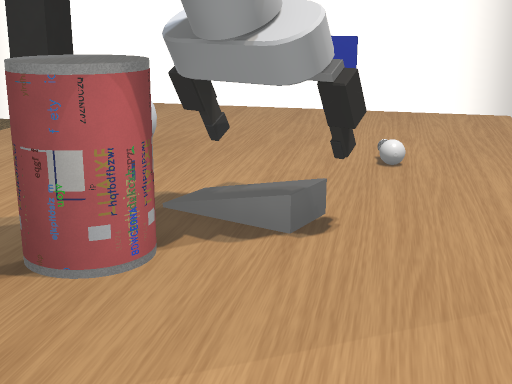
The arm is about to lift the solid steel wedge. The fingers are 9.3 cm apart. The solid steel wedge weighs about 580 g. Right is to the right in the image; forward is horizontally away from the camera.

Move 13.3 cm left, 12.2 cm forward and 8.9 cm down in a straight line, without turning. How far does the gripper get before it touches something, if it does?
About 6.1 cm
